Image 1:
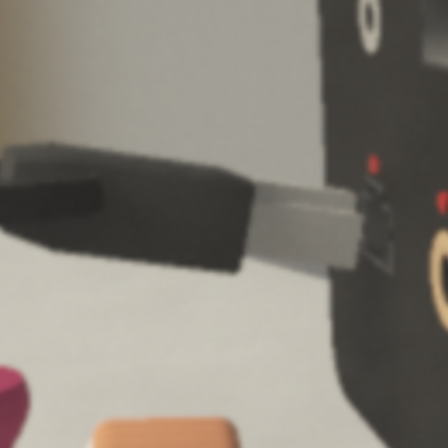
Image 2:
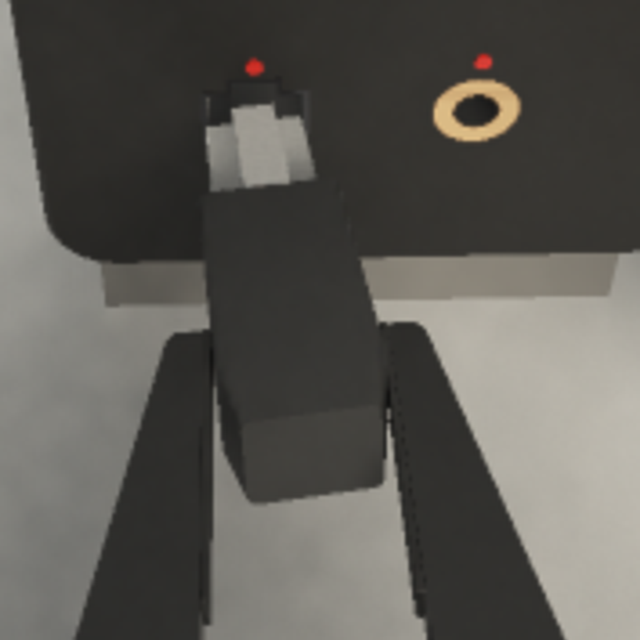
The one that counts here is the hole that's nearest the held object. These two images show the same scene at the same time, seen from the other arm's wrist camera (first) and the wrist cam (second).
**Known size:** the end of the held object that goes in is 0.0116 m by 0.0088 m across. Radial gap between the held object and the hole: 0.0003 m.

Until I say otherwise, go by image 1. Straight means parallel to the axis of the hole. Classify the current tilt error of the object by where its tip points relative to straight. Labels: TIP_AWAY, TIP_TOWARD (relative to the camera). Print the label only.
TIP_AWAY

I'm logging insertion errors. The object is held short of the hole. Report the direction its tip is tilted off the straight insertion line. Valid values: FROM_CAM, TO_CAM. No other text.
FROM_CAM

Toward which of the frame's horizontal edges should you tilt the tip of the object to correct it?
Toward the top edge
